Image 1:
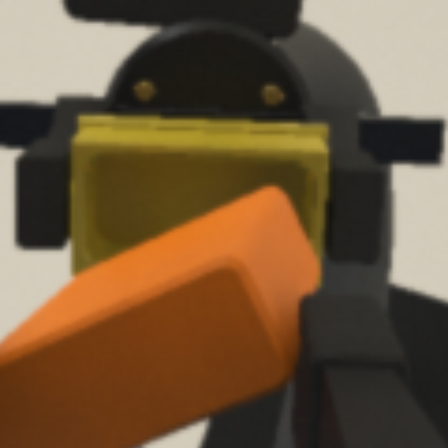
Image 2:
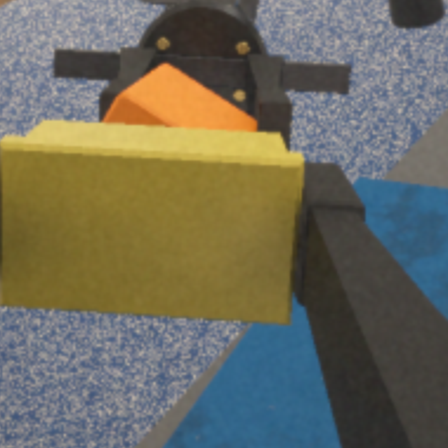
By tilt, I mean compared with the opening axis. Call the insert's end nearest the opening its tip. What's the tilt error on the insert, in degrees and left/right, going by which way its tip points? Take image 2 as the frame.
8° left
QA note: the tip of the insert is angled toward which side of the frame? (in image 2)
Left
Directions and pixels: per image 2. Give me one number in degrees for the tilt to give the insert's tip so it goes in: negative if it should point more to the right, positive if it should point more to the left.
-8°
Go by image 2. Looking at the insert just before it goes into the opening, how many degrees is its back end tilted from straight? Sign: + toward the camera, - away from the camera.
+3°
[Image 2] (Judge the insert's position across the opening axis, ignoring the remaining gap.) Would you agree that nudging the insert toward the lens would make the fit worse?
No
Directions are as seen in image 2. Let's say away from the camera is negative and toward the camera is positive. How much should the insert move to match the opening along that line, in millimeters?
+2.5 mm
